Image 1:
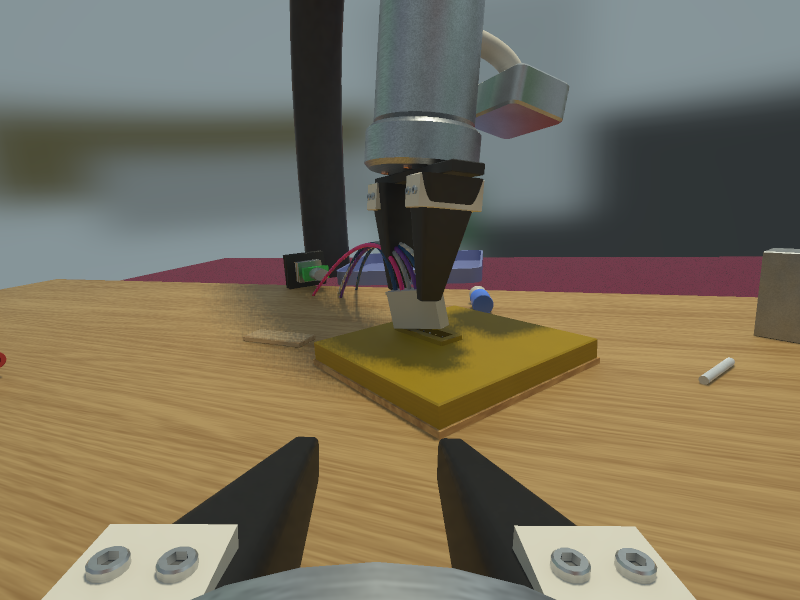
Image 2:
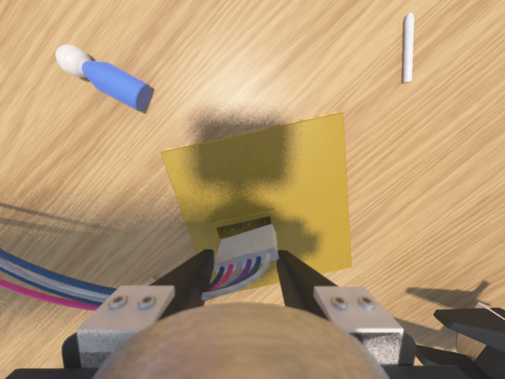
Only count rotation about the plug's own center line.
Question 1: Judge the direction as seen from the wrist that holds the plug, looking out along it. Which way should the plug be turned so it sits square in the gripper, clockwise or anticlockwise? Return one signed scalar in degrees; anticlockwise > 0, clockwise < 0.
-24
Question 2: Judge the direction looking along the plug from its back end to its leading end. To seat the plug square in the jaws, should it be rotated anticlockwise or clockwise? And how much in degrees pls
clockwise, 24°
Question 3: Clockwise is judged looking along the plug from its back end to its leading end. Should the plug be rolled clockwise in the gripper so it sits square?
yes
